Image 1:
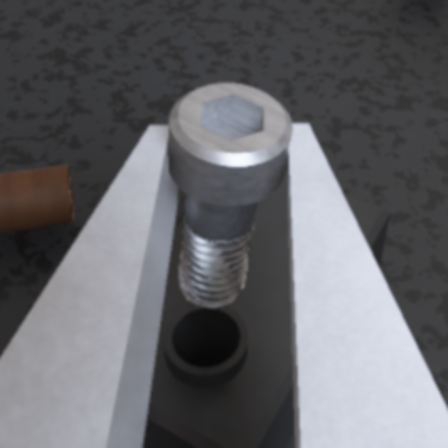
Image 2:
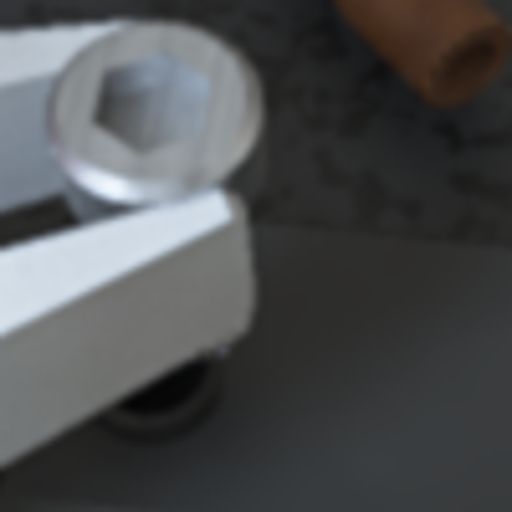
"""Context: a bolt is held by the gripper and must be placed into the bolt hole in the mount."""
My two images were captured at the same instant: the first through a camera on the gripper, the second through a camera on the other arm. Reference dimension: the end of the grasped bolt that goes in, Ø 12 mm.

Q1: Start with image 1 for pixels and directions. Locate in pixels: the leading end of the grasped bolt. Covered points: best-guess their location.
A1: x=211, y=281
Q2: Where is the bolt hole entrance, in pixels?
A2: x=206, y=336
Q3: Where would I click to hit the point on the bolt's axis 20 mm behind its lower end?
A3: x=221, y=203
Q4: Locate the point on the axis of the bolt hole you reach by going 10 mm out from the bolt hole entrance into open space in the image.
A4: x=206, y=300
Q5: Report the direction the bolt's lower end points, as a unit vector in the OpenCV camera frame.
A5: [-0.14, 0.82, 0.56]
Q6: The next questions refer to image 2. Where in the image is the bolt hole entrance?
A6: x=151, y=364
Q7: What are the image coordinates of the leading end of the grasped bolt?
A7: x=196, y=311
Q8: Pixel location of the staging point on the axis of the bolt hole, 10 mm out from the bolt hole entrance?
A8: x=140, y=314
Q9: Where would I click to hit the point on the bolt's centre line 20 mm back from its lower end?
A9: x=175, y=212
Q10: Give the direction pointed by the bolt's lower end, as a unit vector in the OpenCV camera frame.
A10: [0.00, 0.53, 0.85]
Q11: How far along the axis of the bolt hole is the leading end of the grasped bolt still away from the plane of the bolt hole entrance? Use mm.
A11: 7.8 mm
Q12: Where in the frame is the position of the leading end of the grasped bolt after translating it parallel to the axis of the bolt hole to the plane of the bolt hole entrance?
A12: x=203, y=350
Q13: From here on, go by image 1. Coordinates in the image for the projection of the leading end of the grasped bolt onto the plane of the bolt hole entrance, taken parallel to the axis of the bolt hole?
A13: x=210, y=310
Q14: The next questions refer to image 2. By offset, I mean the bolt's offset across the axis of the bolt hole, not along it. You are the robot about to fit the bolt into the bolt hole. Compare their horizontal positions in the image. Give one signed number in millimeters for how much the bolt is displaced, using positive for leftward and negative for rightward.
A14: -5.6 mm
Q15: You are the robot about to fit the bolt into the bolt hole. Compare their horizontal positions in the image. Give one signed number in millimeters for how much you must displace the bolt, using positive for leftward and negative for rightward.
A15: +5.6 mm
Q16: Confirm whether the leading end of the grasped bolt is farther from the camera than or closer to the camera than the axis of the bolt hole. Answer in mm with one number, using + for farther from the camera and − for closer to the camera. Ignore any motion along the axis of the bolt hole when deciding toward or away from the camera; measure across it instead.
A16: 0.4
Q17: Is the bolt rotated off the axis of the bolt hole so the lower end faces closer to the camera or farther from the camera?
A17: farther
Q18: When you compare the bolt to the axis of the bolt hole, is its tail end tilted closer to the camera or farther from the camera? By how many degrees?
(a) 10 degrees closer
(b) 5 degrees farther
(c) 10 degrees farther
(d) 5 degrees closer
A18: d
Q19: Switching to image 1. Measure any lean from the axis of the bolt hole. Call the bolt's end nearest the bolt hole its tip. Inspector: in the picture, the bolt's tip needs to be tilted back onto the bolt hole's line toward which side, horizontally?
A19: Right
